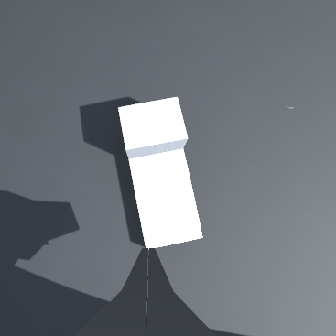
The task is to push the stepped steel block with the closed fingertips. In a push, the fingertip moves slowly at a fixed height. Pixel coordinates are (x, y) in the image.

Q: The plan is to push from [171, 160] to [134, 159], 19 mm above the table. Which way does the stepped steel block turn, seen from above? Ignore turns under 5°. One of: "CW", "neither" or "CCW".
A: neither
